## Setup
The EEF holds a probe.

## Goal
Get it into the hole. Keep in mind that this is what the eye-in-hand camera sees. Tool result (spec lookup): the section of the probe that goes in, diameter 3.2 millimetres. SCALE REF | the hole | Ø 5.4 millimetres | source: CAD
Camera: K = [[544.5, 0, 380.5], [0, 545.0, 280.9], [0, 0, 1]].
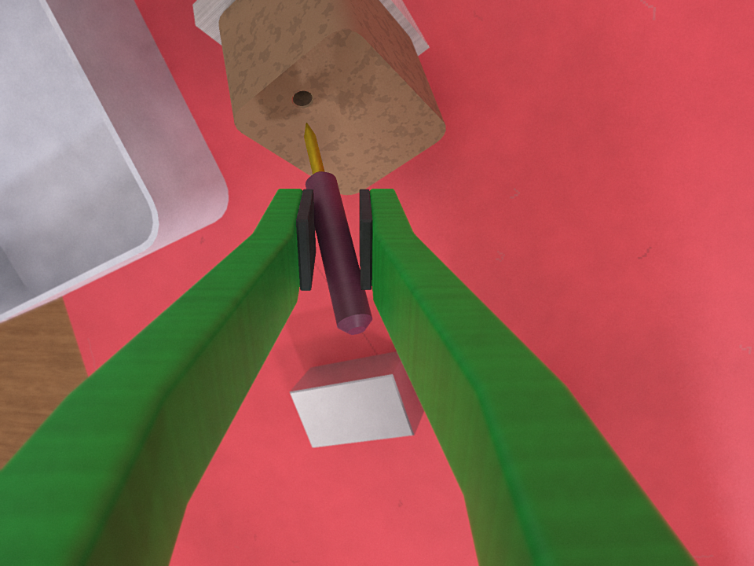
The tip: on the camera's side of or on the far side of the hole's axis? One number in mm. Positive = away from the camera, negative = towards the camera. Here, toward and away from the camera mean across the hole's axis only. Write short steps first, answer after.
Tip at (306, 123), hole at (302, 99)
Gap along the axis ≈ 7.9 mm
Pushed straight in, it lands at (301, 102)
Its miss has a component of 2.5 px away from the camera
Scale that way ≈ 2.78 px/mm
Offset = 2.5 / 2.78 = 0.9 mm
So: +0.9
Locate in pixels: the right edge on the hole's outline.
(312, 97)
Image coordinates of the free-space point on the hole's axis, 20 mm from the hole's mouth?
(316, 154)
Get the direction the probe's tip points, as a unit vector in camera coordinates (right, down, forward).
[-0.24, -0.86, 0.45]
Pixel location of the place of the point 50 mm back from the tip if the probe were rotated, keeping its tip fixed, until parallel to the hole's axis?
(345, 283)
